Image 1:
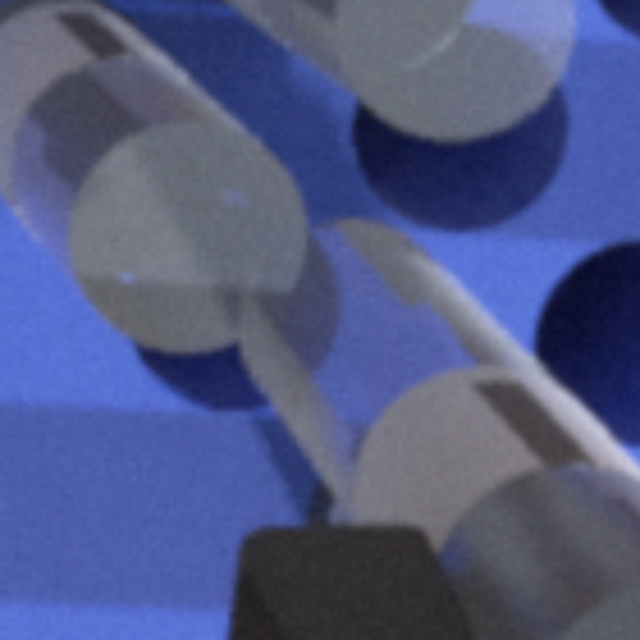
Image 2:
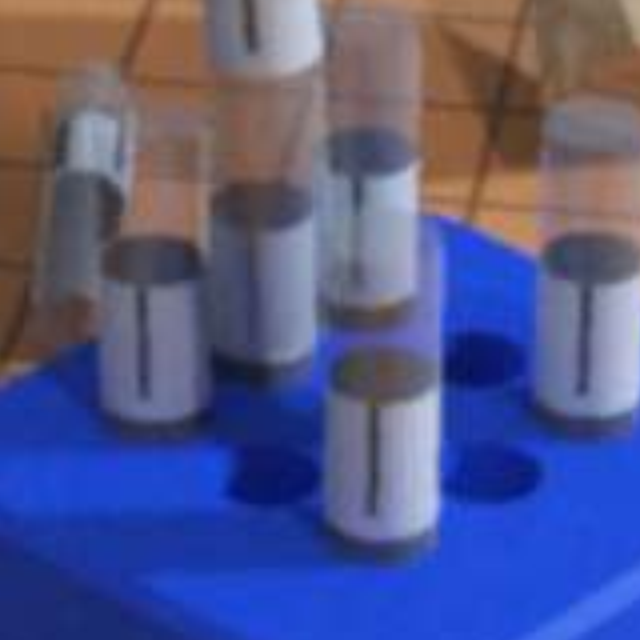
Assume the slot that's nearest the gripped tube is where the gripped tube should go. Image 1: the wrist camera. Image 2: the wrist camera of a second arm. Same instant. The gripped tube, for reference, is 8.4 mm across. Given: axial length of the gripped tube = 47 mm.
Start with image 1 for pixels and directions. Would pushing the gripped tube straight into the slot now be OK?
No. Swing the gripped tube's back end 3° right, pivoting on its leading end. Move the gripped tube 2 mm left and 3 mm down in the image. Then push it straight in.
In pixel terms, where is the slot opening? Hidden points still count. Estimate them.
(233, 308)
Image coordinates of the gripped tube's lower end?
(344, 319)
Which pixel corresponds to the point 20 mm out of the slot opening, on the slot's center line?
(357, 442)
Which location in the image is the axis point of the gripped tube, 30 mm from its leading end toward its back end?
(531, 548)
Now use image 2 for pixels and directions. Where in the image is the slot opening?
(266, 475)
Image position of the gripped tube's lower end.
(282, 327)
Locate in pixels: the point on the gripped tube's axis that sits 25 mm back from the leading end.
(262, 31)
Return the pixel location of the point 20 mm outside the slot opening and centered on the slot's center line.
(265, 249)
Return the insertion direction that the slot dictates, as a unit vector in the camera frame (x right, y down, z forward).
[-0.03, 0.80, 0.60]
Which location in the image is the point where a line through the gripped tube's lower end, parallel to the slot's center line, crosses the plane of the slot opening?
(283, 456)
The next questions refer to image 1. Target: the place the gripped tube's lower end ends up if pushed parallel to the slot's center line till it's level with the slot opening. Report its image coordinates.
(272, 249)
